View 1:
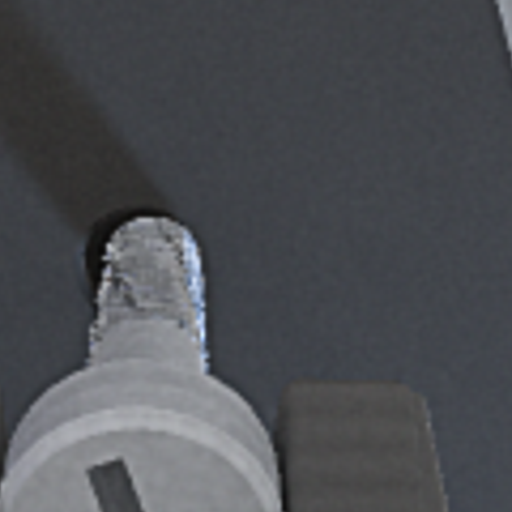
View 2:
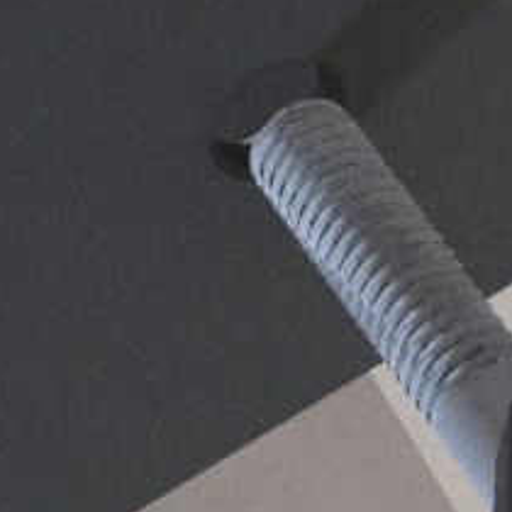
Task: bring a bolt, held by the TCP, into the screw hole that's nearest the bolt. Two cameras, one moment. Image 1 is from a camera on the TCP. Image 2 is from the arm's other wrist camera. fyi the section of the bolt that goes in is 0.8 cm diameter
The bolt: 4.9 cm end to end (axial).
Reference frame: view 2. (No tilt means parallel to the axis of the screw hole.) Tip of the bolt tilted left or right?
Left
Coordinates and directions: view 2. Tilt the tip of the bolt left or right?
Right
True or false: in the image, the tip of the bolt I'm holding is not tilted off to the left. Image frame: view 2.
False
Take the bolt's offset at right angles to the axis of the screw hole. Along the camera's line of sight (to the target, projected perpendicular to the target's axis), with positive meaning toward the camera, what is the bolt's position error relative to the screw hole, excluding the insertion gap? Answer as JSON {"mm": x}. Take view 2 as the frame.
{"mm": -1}
